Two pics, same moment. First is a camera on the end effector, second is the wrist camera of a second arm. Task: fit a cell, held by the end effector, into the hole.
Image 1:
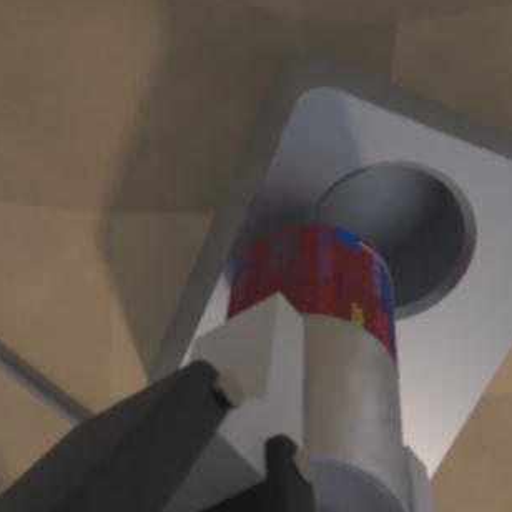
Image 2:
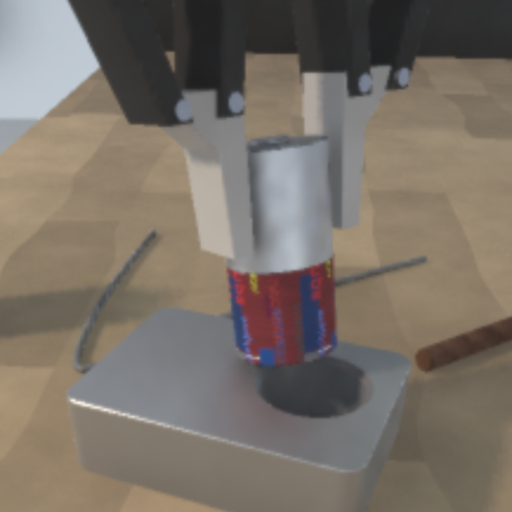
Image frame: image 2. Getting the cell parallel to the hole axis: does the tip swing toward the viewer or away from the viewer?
Away

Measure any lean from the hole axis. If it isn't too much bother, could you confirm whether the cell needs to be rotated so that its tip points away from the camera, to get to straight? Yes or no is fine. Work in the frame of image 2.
Yes

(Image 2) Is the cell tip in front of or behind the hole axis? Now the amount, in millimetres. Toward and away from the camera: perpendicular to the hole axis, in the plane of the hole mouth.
15.5 mm behind
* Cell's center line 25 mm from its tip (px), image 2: (280, 270)
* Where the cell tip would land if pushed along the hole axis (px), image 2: (285, 357)
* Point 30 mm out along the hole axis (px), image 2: (322, 294)

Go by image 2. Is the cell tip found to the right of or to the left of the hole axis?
Left

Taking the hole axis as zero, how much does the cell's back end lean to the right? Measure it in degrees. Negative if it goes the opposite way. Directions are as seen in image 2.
-8

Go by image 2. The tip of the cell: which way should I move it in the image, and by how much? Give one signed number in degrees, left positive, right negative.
8°
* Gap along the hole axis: 3.8 mm
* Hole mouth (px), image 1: (389, 245)
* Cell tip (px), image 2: (286, 347)
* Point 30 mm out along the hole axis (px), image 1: (424, 320)
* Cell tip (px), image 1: (311, 291)
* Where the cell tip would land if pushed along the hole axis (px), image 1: (309, 282)
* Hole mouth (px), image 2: (313, 384)
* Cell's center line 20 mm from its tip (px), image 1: (308, 354)
